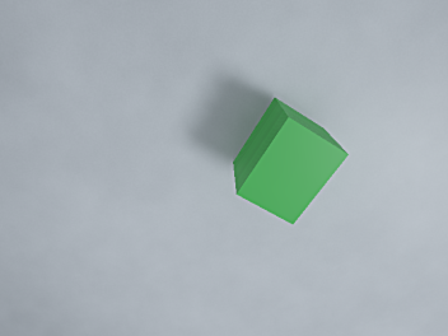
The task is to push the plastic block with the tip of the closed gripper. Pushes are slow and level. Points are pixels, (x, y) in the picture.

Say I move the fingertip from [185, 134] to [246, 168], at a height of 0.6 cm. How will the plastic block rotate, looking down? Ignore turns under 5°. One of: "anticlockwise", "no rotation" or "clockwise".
anticlockwise
